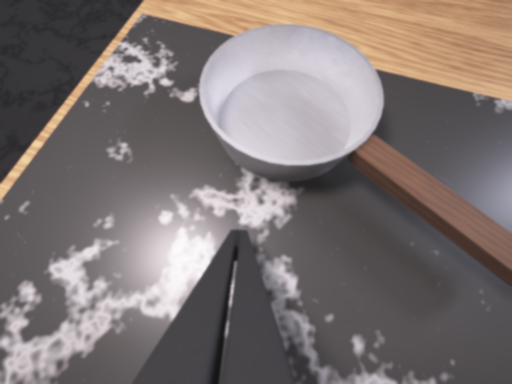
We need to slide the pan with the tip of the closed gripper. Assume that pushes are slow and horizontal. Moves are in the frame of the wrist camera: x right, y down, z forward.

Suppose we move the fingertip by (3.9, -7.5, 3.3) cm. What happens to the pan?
It slides along with almost no turn.
